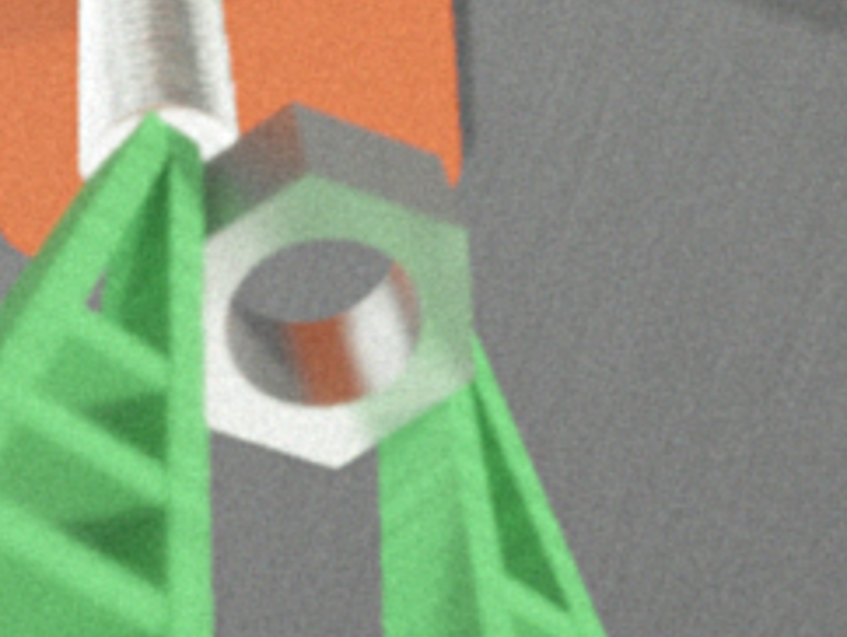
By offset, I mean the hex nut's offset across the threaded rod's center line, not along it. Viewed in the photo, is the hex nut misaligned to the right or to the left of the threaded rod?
Right
